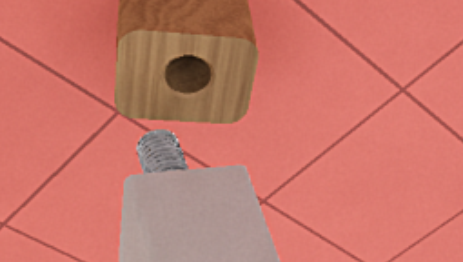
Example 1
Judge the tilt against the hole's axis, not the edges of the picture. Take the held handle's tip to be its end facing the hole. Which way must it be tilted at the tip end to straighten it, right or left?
right

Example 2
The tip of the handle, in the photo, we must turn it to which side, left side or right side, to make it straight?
right

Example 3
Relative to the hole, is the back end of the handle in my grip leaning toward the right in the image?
Yes

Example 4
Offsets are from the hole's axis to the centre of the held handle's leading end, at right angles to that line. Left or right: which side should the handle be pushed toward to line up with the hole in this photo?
right

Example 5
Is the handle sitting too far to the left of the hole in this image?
Yes

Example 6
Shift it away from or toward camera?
Toward

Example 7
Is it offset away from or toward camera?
Away
